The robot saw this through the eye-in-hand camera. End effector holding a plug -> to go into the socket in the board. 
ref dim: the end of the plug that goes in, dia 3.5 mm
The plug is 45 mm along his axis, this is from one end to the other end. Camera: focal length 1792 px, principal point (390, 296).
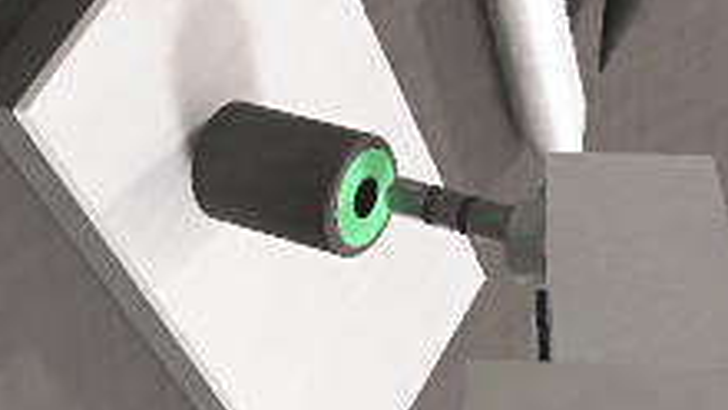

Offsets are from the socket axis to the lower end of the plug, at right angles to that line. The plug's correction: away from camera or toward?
Toward the camera.

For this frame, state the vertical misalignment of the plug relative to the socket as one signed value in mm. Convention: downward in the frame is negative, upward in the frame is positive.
+0.9 mm

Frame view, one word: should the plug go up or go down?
down
